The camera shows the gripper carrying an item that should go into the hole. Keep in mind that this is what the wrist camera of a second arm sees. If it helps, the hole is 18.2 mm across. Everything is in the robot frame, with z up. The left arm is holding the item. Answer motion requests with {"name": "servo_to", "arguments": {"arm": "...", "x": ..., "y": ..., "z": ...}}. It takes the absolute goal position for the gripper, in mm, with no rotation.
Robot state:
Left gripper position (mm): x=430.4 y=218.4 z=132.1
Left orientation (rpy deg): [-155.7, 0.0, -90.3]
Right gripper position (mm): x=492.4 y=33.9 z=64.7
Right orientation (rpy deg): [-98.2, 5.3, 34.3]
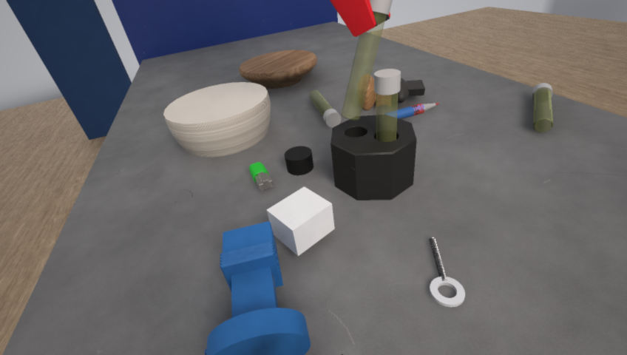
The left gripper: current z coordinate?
132.1 mm
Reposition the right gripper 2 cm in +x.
{"name": "servo_to", "arguments": {"arm": "right", "x": 512.4, "y": 33.9, "z": 64.7}}
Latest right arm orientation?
[-98.2, 5.3, 34.3]
